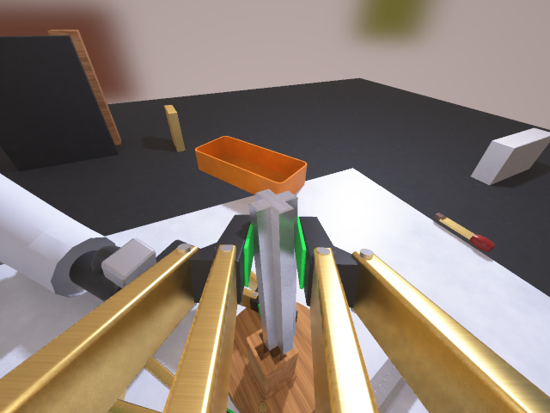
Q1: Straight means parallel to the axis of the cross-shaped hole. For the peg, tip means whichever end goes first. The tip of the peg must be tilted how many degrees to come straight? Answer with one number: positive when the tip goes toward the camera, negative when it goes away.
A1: -6°
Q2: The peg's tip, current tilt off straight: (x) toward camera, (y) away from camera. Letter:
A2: x
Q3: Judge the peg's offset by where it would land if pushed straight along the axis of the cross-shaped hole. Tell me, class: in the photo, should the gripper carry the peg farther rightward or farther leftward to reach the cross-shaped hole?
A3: It should carry it farther leftward.
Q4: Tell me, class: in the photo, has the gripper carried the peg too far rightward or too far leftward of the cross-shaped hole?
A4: It has carried it too far rightward.
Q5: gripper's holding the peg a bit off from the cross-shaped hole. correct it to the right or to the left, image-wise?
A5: to the left
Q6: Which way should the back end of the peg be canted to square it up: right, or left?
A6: It should be canted right.
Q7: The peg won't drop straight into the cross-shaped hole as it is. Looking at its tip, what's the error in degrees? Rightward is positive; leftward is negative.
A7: +4°
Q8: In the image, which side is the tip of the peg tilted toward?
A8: Right
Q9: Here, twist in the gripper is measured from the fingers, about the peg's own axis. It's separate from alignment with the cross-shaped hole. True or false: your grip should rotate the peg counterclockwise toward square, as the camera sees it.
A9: False
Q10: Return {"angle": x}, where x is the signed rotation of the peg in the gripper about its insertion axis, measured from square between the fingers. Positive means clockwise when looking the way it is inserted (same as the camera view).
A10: {"angle": -32}
